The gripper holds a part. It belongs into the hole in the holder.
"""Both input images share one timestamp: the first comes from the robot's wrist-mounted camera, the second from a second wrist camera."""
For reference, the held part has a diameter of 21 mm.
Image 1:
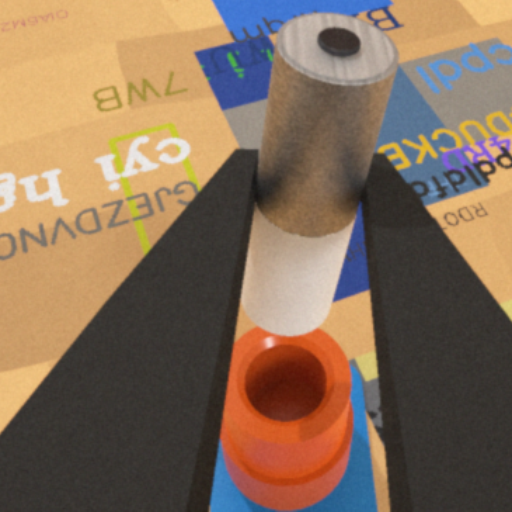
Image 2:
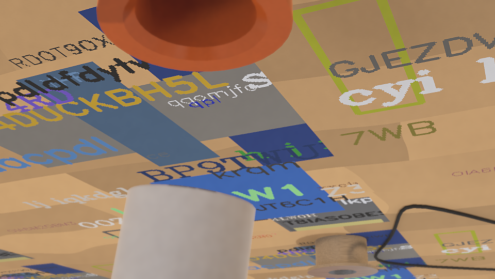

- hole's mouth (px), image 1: x=285, y=378
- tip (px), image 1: x=285, y=298
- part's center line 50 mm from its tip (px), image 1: x=319, y=135
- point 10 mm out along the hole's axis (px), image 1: x=285, y=359
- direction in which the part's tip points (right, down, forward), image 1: [-0.14, 0.72, 0.68]
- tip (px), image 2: x=192, y=199
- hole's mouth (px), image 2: x=195, y=24
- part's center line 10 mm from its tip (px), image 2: x=182, y=260
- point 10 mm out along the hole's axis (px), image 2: x=193, y=74
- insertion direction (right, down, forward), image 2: [0.00, -0.92, 0.38]
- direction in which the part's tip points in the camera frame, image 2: [0.13, -0.95, 0.30]
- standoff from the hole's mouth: 30.4 mm
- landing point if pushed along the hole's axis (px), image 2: x=198, y=39
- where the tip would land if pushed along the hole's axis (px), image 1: x=286, y=360

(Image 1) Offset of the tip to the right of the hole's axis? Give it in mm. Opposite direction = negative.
0.2

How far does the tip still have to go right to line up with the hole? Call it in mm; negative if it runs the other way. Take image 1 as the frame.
-0.2

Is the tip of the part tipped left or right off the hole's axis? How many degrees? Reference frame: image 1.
left, 7.6 degrees

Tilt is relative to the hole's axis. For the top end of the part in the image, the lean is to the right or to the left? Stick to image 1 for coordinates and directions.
right

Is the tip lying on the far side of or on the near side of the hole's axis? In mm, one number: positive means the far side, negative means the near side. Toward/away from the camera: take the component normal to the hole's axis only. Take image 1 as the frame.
4.9

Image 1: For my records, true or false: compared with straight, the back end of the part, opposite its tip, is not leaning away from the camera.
False

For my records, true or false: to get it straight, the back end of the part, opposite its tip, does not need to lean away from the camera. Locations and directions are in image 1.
True

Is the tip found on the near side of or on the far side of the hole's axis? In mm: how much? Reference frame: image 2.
far side, 4.9 mm

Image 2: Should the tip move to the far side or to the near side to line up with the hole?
near side
